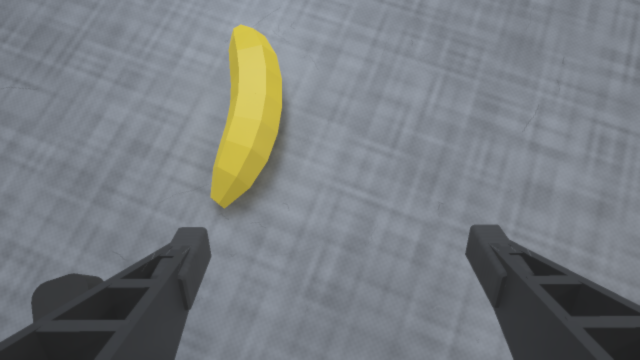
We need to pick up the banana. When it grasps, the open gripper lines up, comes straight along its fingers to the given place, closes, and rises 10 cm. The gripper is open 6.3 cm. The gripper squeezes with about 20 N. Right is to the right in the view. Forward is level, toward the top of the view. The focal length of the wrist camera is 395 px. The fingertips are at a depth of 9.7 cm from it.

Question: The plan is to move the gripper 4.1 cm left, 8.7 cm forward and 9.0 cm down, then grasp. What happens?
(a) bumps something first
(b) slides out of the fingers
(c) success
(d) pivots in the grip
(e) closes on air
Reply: c
